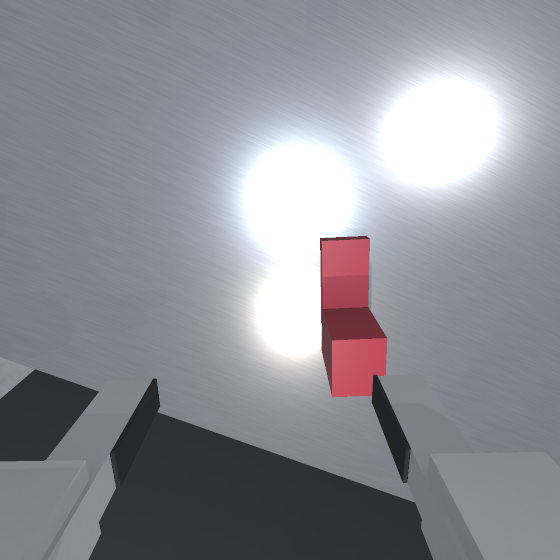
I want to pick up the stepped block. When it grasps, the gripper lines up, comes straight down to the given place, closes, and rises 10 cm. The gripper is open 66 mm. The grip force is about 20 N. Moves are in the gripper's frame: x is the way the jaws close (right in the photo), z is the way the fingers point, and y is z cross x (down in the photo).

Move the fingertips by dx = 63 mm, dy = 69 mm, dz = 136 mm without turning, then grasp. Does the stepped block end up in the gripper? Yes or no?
No

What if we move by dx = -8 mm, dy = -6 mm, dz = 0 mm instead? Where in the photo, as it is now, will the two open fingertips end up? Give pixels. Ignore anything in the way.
[131, 374] and [348, 370]

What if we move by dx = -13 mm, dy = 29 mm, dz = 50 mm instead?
[170, 383] and [314, 380]

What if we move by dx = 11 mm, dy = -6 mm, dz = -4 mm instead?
[191, 380] and [415, 376]

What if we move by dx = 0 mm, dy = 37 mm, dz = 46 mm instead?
[199, 403] and [345, 400]

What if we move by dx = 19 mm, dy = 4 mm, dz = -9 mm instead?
[215, 420] and [442, 415]

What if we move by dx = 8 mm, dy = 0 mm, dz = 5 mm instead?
[187, 382] and [392, 379]

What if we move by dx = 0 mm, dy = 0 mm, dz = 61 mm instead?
[198, 315] and [341, 312]

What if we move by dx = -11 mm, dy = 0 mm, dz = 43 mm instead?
[163, 333] and [322, 330]
